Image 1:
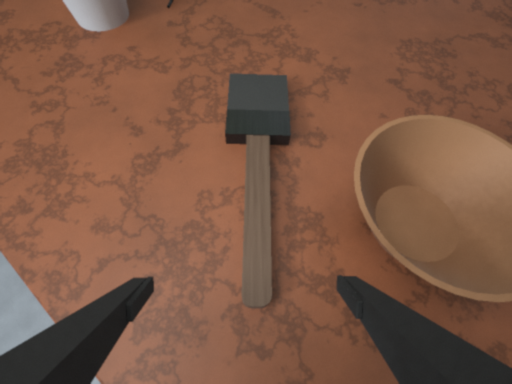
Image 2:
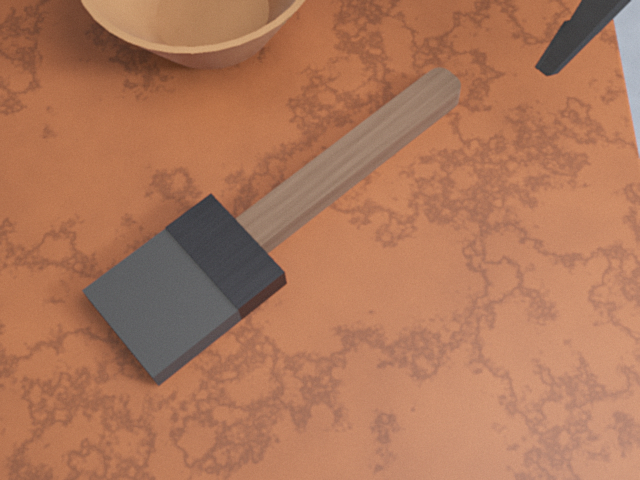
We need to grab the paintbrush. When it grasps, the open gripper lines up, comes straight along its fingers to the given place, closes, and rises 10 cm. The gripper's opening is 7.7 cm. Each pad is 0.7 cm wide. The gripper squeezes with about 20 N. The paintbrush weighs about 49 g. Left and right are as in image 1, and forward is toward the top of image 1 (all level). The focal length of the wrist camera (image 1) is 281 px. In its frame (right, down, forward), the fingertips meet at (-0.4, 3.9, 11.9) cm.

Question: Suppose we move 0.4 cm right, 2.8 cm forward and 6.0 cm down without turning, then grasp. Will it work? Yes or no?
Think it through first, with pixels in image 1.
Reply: Open fingertips: (193, 255) and (310, 254)
Their height above the table: 0.5 cm
Way in: clear.
The fingers overlap it by 1.1 cm from their tips.
Width at the pads: 1.7 cm
Once gripped, the pads press on it head-on.
Weight: about 49 g
Center of mass: (257, 143)
The pads can hold that.
Answer: Yes
